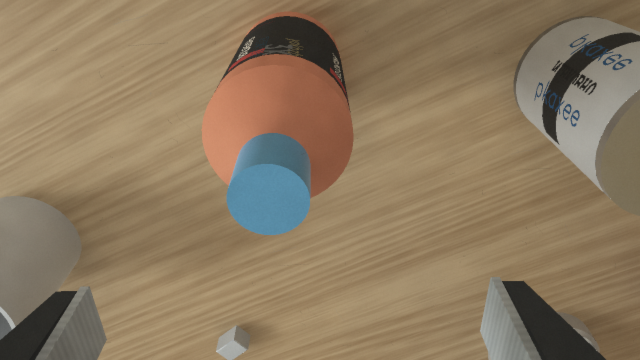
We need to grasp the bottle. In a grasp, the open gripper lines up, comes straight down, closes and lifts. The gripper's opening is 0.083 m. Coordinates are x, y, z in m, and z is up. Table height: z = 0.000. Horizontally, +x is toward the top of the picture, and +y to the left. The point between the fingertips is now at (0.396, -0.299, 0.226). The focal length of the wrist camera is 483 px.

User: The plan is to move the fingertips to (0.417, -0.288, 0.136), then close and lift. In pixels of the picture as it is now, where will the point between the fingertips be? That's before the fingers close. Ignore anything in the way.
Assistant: (267, 84)

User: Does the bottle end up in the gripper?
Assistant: No

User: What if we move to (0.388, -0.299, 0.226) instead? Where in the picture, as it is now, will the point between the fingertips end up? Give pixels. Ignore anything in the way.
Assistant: (293, 336)

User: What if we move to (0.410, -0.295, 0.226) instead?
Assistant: (266, 256)

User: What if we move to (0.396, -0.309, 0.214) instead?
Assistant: (335, 271)

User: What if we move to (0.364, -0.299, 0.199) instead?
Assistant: (298, 324)

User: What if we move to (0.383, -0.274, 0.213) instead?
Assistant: (196, 311)
